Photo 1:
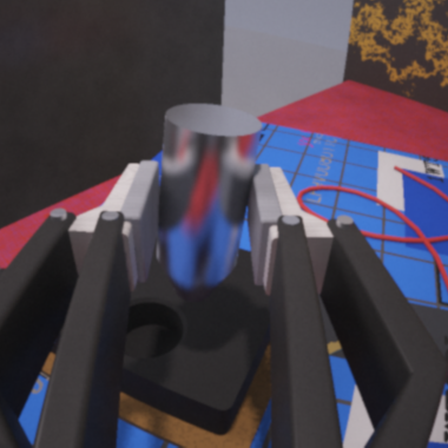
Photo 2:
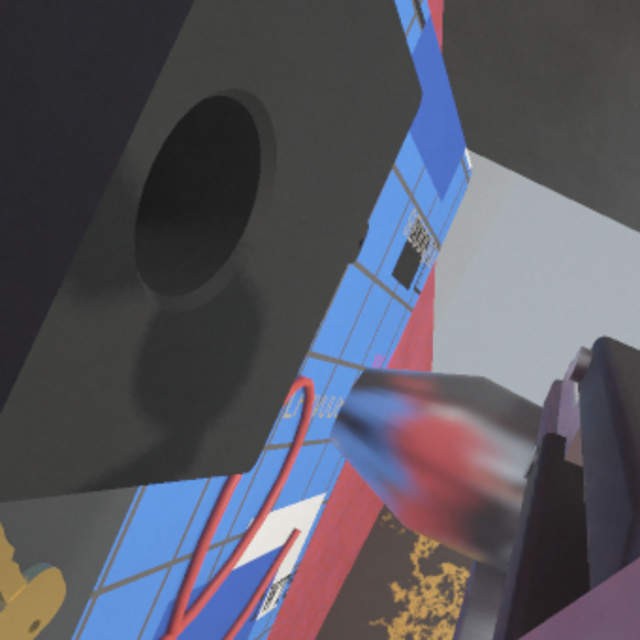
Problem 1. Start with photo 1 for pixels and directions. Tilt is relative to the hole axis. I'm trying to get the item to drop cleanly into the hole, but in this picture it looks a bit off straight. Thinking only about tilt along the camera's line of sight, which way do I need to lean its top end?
Toward the camera

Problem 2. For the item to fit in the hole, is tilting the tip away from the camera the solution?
Yes

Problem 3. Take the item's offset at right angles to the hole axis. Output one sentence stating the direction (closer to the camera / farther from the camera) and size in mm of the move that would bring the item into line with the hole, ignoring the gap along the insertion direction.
Move it 6 mm farther from the camera.

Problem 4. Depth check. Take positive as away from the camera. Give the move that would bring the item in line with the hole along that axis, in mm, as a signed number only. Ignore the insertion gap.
+6

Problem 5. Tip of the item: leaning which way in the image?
Left

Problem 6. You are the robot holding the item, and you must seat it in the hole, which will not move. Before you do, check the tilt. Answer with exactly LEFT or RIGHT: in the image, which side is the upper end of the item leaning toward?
RIGHT

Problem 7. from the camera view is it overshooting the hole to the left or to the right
to the right

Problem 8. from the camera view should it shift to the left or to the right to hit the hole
to the left
